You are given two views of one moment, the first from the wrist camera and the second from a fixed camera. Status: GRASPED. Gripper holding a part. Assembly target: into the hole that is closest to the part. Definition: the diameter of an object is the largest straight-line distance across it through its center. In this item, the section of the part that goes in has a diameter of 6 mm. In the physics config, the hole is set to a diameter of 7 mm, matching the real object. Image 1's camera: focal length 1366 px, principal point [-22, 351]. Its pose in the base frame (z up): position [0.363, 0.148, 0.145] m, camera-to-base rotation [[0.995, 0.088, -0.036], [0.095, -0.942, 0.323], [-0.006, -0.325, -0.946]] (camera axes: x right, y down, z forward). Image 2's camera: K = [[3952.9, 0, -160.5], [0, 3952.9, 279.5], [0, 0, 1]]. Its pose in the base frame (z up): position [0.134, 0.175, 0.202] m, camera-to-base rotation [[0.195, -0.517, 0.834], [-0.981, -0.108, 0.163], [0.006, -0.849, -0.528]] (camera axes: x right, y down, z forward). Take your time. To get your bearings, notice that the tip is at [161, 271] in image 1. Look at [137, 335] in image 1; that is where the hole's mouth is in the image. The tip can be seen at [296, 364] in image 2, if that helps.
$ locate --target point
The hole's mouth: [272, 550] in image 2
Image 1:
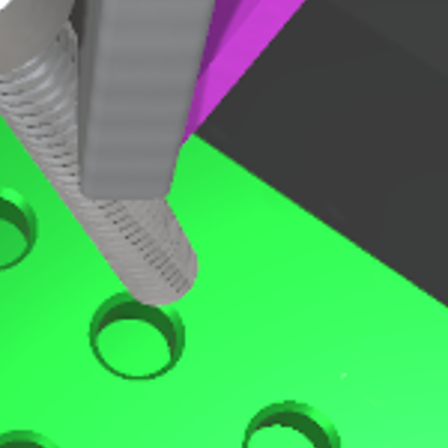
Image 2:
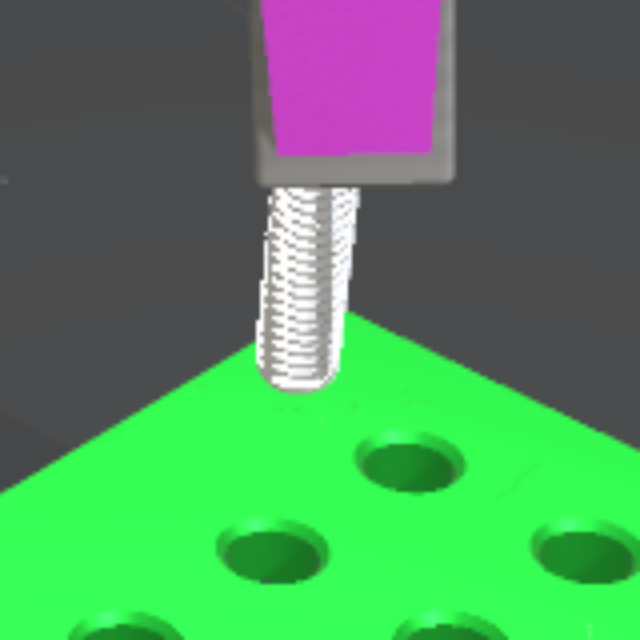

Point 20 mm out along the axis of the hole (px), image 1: [165, 243]
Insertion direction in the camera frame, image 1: [0.01, 0.32, 0.95]
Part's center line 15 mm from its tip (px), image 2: [310, 231]
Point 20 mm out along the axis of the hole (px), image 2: [291, 320]
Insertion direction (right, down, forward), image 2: [-0.01, 0.85, 0.53]
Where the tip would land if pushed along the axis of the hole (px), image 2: [281, 550]
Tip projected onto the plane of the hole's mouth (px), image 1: [138, 342]
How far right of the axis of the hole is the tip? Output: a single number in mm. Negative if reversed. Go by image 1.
0.3
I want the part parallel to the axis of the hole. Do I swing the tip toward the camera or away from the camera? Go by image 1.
Toward
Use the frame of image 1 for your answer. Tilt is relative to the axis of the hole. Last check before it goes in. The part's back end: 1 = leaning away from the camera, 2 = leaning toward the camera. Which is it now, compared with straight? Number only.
2
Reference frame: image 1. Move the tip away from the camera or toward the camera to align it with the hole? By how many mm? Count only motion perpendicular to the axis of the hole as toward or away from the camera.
Away, 0.6 mm
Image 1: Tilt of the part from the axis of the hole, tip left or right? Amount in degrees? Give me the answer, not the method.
Right, 19°
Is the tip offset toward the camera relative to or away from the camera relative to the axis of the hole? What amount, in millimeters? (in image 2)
Away, 0.1 mm
